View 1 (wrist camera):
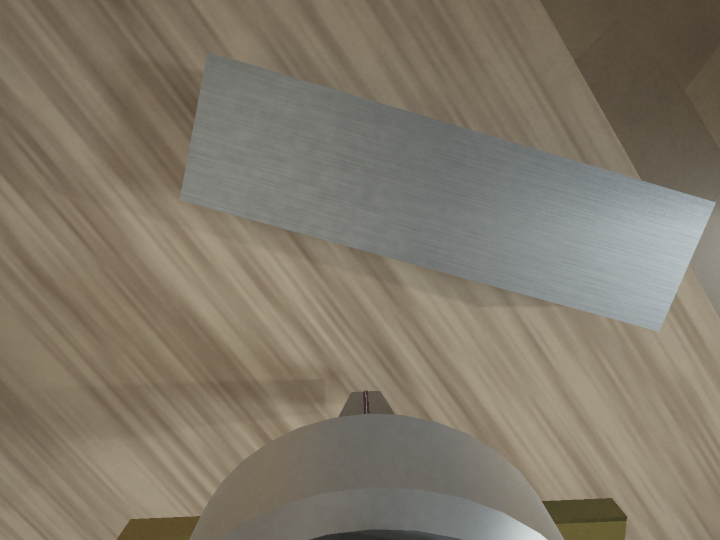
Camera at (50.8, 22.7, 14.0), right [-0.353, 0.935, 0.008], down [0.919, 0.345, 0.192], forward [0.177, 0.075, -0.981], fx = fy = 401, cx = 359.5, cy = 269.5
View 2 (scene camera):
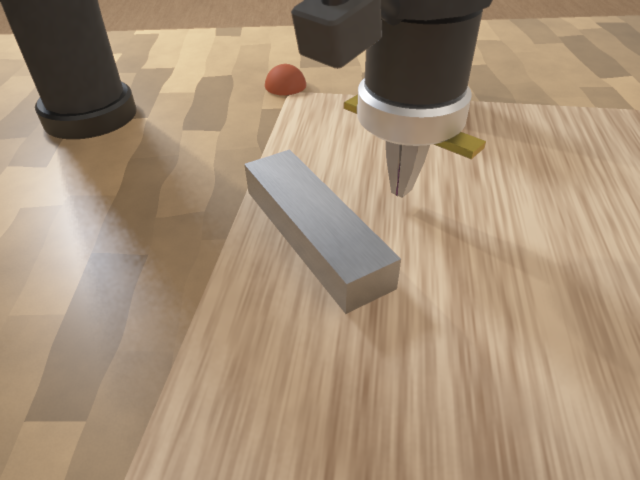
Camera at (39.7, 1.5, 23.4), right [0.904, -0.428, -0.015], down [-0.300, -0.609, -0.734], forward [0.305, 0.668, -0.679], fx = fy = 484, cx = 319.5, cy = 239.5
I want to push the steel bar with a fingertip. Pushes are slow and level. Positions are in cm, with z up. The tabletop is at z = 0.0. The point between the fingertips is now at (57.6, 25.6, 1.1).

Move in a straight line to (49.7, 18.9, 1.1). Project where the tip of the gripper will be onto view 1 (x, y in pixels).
(254, 114)

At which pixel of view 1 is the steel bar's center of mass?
(439, 200)

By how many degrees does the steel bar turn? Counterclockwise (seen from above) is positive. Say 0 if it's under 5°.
-23

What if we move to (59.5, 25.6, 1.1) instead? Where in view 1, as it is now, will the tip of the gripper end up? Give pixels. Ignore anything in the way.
(348, 452)
